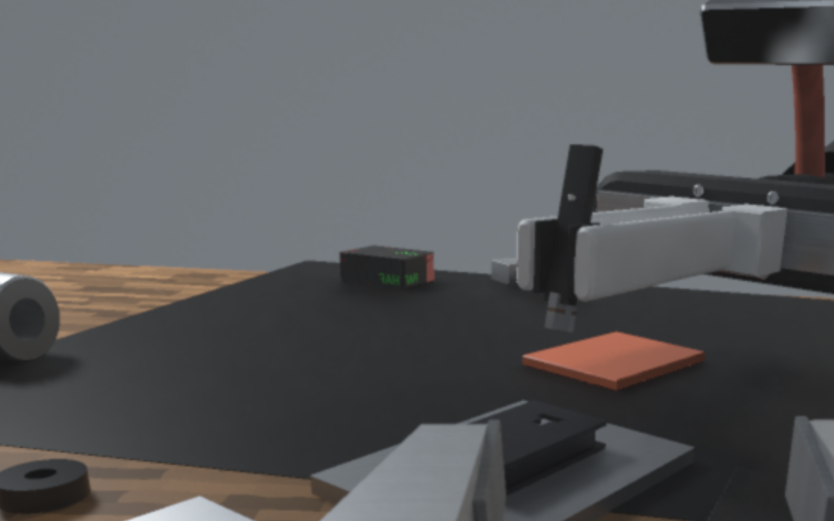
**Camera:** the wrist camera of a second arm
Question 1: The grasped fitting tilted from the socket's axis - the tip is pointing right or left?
Left

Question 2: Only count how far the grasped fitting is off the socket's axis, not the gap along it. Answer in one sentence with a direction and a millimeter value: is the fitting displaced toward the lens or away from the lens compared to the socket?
It is displaced 3.2 mm away from the lens.

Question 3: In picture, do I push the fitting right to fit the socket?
No

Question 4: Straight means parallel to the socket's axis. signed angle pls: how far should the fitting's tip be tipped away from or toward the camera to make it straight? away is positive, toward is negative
+11°

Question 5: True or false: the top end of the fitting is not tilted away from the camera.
False

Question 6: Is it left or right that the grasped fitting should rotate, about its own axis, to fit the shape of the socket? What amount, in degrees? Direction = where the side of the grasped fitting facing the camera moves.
Can't tell exactly from this view: somewhere between 17 degrees left and 11 degrees right. A closer look or another angle would help.

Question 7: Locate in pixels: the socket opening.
(545, 419)

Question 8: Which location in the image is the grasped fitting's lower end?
(555, 329)

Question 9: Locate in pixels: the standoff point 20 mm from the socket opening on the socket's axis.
(547, 360)

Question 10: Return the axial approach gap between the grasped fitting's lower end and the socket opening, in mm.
29.7 mm

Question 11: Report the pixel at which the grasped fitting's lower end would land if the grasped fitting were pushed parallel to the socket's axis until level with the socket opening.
(552, 416)

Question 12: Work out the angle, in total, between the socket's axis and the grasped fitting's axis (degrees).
13 degrees
